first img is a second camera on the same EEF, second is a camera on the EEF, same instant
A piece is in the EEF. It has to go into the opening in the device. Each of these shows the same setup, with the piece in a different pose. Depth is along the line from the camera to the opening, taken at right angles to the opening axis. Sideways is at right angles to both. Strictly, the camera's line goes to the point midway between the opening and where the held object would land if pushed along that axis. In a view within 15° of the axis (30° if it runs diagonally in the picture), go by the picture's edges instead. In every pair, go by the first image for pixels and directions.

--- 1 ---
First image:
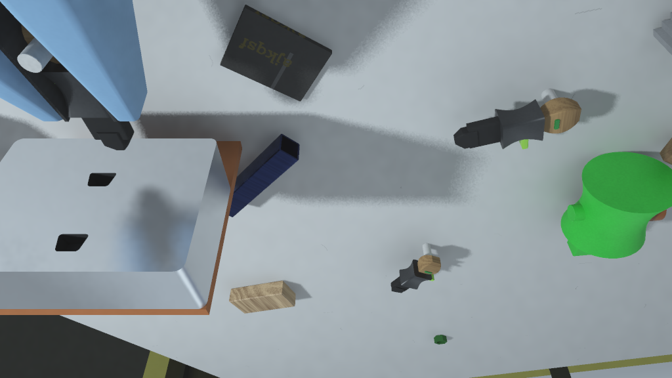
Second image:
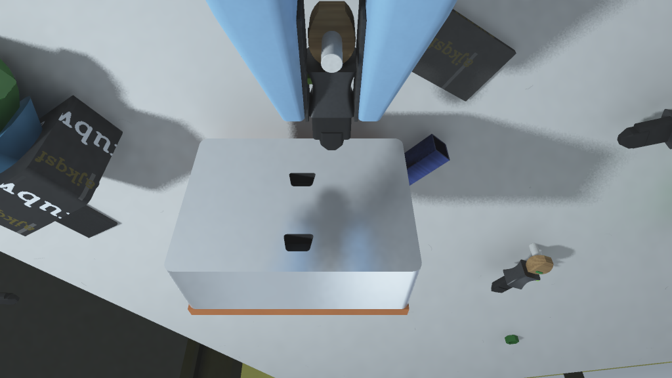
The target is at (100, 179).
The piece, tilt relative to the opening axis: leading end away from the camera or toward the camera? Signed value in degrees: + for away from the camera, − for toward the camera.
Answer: 0
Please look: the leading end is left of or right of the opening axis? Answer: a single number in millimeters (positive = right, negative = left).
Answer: 9.8
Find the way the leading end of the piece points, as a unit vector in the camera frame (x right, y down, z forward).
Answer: [0.00, 0.63, 0.77]

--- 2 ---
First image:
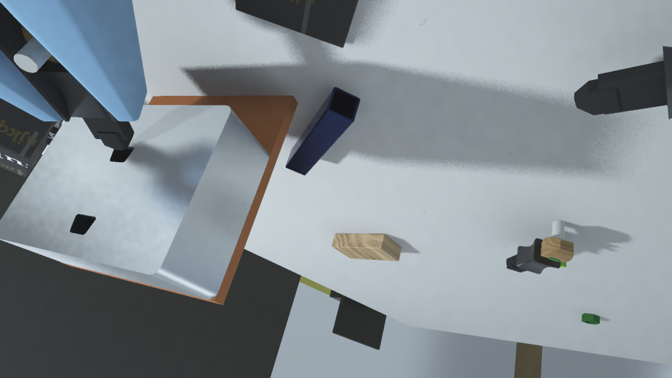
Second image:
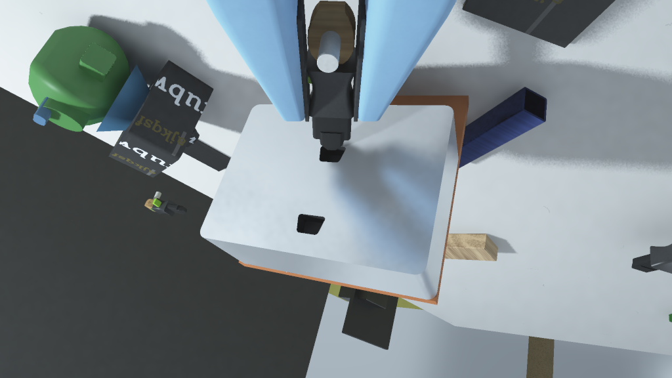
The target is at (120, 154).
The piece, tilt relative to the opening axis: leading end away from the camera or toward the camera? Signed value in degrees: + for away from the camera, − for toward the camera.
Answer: 9
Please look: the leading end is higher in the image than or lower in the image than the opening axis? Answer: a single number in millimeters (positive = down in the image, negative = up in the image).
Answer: -1.7
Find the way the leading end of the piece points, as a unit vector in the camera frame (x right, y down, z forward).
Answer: [0.00, 0.63, 0.77]

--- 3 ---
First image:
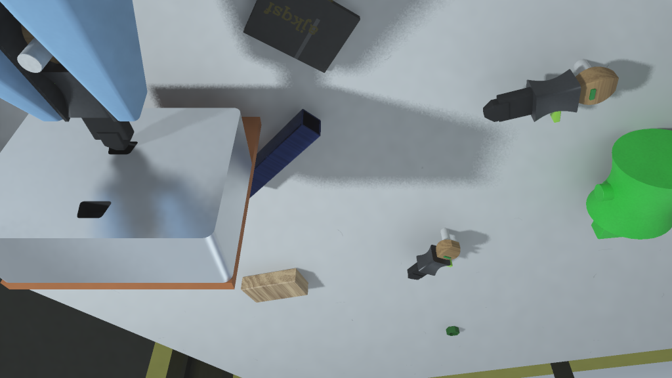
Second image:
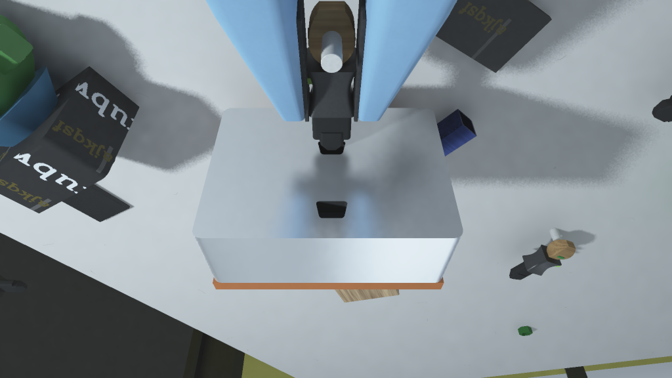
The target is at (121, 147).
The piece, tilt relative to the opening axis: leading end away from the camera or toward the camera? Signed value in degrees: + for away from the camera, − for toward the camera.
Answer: 0
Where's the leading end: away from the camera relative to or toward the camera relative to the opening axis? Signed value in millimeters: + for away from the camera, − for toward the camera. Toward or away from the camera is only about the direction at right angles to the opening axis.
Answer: 0.0
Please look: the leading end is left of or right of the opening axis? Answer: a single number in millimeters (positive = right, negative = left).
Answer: 0.0
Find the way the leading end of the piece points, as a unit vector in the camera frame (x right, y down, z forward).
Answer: [0.00, 0.63, 0.77]

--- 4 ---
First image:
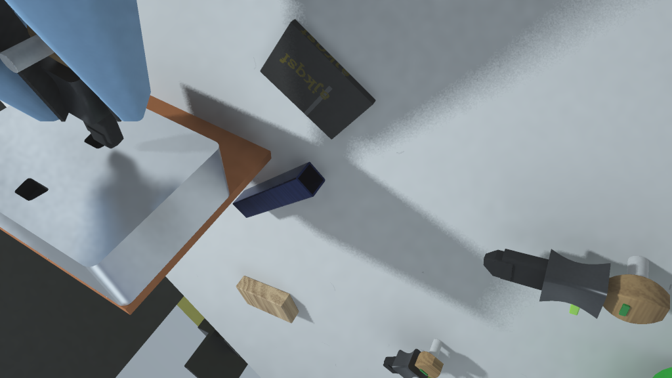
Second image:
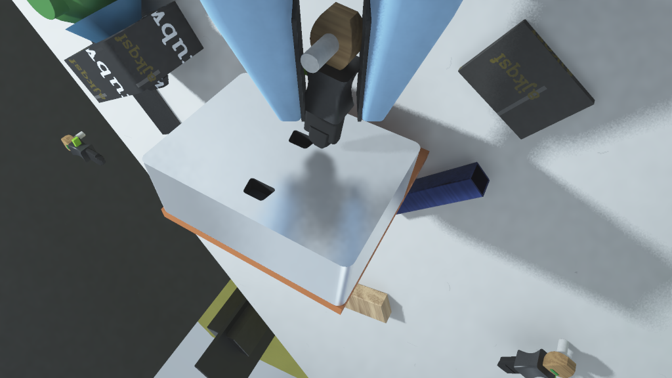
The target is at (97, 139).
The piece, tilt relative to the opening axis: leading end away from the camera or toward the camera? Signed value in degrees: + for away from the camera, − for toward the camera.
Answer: 4
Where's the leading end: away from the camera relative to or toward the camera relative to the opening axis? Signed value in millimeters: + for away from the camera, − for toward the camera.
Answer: -6.4
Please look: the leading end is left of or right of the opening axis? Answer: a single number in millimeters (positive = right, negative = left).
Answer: 2.5
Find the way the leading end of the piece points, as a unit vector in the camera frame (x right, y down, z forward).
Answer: [-0.14, 0.58, 0.80]

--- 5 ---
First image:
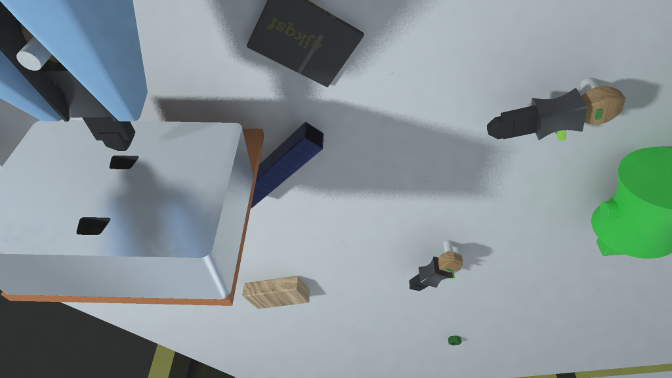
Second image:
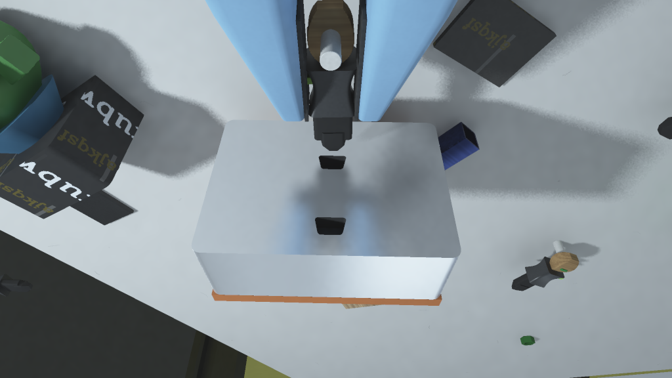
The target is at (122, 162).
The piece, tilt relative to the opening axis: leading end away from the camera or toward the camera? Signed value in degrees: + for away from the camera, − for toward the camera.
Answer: -2
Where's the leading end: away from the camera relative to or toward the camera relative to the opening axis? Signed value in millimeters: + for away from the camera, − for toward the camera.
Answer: 2.0
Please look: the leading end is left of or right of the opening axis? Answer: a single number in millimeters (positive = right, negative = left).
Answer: 2.0
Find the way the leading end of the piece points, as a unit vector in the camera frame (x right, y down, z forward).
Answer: [0.02, 0.65, 0.76]
